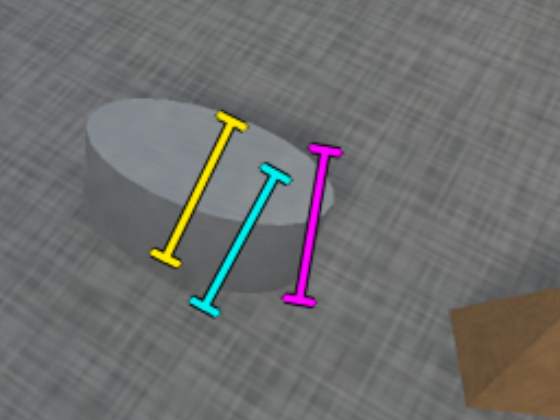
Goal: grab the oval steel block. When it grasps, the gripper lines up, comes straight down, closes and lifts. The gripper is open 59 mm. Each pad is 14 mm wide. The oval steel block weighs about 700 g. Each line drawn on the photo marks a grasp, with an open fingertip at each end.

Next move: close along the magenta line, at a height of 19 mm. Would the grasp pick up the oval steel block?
No
